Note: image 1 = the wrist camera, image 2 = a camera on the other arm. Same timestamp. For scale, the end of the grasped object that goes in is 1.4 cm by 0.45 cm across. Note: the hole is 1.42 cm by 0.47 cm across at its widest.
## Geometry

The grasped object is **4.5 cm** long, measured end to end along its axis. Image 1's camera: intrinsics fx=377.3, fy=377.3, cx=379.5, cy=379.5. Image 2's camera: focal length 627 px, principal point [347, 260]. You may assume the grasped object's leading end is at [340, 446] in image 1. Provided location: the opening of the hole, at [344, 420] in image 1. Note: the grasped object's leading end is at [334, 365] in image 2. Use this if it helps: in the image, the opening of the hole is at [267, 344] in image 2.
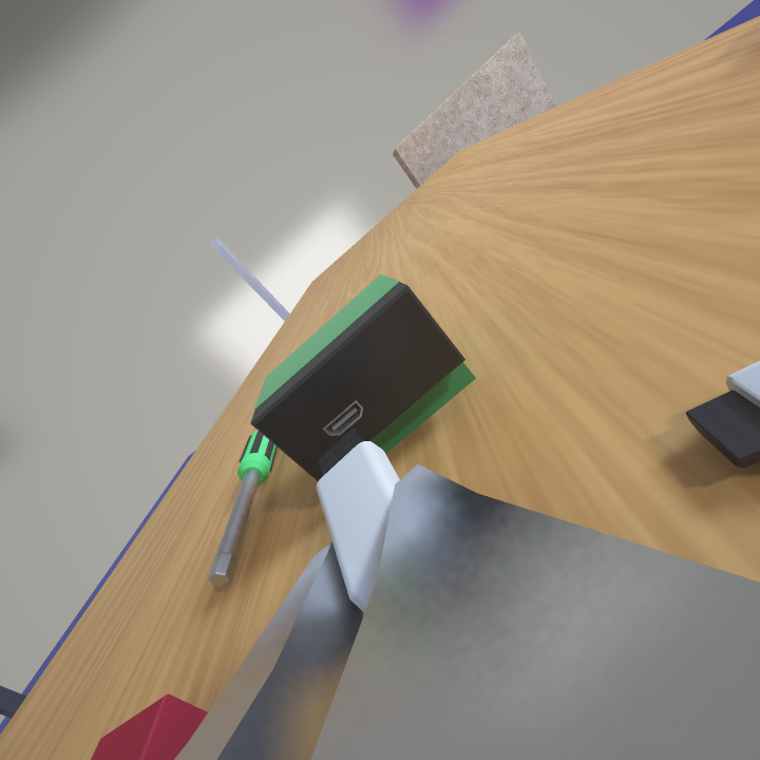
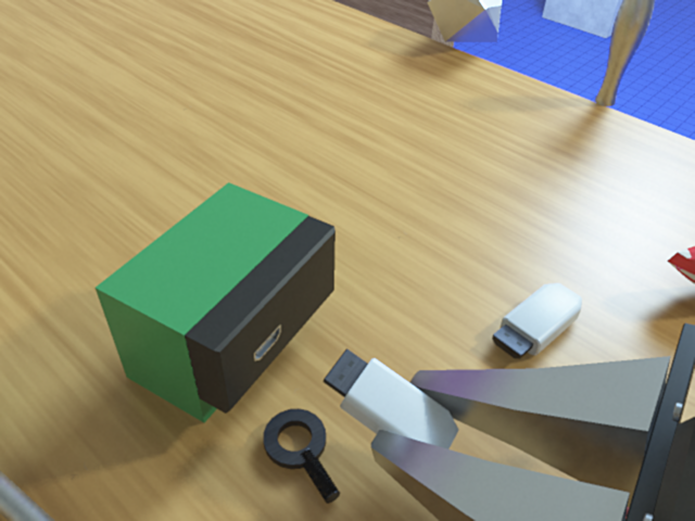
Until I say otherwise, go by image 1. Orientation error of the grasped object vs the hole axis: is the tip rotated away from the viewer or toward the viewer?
Toward
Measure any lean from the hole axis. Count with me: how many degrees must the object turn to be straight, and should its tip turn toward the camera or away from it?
14 degrees, away from the camera.
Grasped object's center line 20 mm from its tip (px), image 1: [363, 500]
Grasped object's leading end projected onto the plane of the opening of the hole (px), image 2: [267, 332]
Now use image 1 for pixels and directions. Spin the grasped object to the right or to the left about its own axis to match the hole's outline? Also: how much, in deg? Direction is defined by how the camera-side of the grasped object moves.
3° right
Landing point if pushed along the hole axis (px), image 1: [335, 408]
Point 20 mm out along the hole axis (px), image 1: [350, 448]
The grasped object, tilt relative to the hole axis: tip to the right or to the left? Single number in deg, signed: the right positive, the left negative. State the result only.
-10
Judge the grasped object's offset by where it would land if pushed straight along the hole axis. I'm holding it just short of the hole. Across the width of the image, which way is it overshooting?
To the left.
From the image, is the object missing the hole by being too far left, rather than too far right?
Yes
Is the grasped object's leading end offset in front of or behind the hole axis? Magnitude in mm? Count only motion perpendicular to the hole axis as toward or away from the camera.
5.2 mm in front
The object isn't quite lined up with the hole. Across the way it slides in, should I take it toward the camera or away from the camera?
away
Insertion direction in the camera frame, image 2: [-0.86, -0.37, 0.36]
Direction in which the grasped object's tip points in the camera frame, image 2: [-0.82, -0.56, 0.14]
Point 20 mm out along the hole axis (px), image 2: [315, 368]
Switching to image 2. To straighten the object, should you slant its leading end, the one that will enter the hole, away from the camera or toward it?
away
